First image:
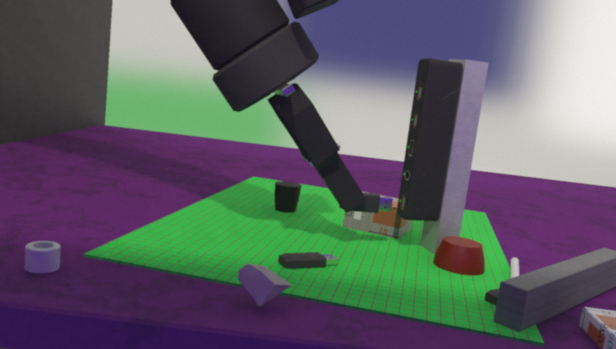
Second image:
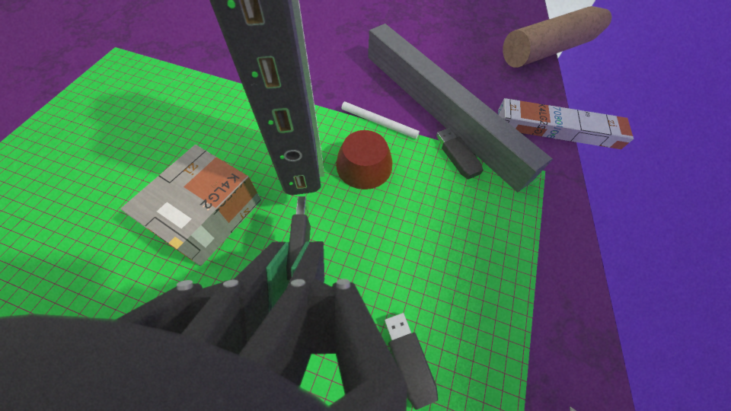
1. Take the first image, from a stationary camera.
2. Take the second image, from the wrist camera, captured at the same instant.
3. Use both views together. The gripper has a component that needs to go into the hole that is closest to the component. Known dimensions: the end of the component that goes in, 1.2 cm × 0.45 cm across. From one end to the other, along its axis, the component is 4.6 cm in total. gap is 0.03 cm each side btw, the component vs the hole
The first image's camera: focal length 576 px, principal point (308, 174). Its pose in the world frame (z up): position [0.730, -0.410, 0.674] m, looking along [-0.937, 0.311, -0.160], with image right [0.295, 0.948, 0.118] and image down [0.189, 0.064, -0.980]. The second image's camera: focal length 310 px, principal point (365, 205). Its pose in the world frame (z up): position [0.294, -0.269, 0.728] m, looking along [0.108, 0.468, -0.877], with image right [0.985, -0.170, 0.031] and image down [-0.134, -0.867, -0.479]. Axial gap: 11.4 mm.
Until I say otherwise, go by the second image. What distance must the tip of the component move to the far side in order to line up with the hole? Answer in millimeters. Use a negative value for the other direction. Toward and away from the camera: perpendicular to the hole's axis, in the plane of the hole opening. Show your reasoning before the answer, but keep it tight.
The second image: tip at (303, 201), hole at (300, 182)
The first image: tip at (391, 204), hole at (403, 202)
Let g be the gap along the axis, d the offset away from the second image's camera, and s the offset to the right in the second image
s ≈ 0.9 mm
In the second image it looks 10.9 mm out along the axis: 0.83 g + 0.56 d = 10.9
In the first image it looks 2.6 mm across the axis (down is positive): 0.95 d + 0.31 s = 2.6
Solving: g = 11.5 mm, d = 2.4 mm
=> -2.4

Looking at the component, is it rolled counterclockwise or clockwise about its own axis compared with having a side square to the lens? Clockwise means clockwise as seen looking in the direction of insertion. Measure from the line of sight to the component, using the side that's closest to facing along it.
Counterclockwise
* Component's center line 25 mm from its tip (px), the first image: (364, 202)
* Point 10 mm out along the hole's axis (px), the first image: (393, 201)
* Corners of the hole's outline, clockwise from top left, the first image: (402, 194), (405, 196), (403, 209), (400, 208)
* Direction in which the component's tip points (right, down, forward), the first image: [0.98, 0.08, 0.16]
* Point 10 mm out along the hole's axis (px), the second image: (301, 197)
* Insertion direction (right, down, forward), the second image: [-0.17, -0.87, 0.47]
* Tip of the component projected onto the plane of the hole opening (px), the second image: (302, 184)
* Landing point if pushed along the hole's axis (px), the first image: (403, 205)

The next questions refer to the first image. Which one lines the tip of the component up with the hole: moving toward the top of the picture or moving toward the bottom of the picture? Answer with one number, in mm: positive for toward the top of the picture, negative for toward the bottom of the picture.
2.6

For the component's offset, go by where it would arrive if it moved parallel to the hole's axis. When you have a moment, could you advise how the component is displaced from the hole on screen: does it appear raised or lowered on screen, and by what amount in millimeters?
Lowered, 2.6 mm
